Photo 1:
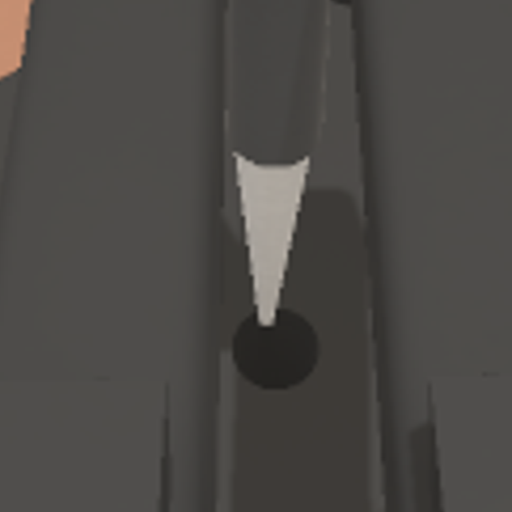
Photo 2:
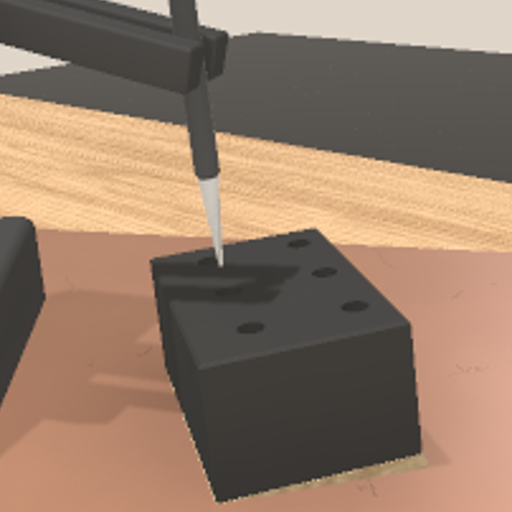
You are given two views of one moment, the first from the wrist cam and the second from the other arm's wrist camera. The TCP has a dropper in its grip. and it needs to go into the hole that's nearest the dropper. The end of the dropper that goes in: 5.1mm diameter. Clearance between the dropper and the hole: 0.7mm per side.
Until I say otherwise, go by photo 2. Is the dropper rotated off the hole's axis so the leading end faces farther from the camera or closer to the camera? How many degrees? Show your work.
If it were straight, the dropper would be seen about 70° from end-on
It's seen about 68° from end-on
Its back end leans 70 - 68 = 2° closer to the camera, so its leading end points farther from the camera
=> Farther, 2°

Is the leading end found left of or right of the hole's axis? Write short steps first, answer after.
Leading end at (221,264), hole at (228,291)
Gap along the axis ≈ 6.6 mm
Pushed straight in, it lands at (224,290)
Its miss has a component of 4.1 px left
Scale that way ≈ 4.15 px/mm
Offset = 4.1 / 4.15 = 1.0 mm
=> Left

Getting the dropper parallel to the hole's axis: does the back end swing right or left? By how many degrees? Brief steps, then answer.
Leading end at (221,264)
50 mm back along its center line: (191,61)
If it were straight, that would be at (194,59)
The difference has a component of 3.4 px left
At about 4.38 px/mm, that's 3.4 / 4.38 = 0.8 mm
Its back end leans asin(0.8 / 50) = 1° that way, so its leading end points right
=> Right, 1°

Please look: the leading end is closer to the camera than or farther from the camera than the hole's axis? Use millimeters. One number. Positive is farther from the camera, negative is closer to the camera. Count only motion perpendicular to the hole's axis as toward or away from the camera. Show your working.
Photo 2: leading end at (221,264), hole at (228,291)
Photo 1: leading end at (266,318), hole at (275,348)
Let g be the gap along the axis, d the offset away from photo 2's camera, and s the offset to the right in photo 2
s ≈ -1.0 mm
In photo 2 it looks 6.6 mm out along the axis: 0.93 g + 0.36 d = 6.6
In photo 1 it looks -0.6 mm across the axis (right is positive): -0.92 d - 0.4 s = -0.6
Solving: g = 6.7 mm, d = 1.1 mm
=> +1.1
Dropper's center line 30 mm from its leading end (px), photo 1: (276,62)
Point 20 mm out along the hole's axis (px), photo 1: (270,195)
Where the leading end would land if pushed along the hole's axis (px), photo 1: (268,365)
